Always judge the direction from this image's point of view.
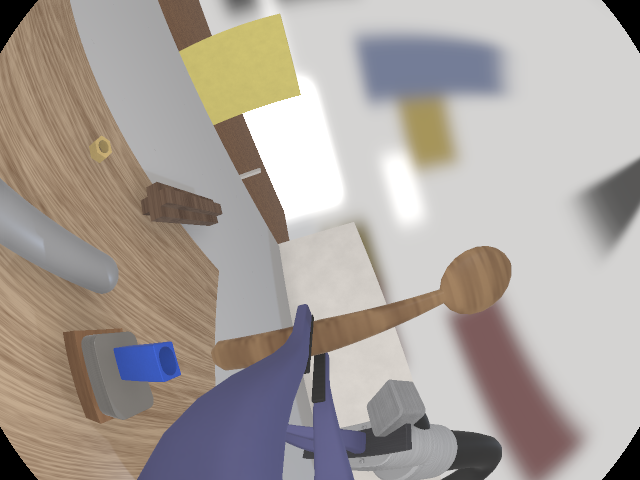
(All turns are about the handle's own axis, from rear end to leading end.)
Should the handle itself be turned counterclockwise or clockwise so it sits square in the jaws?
counterclockwise
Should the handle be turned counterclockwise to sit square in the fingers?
yes
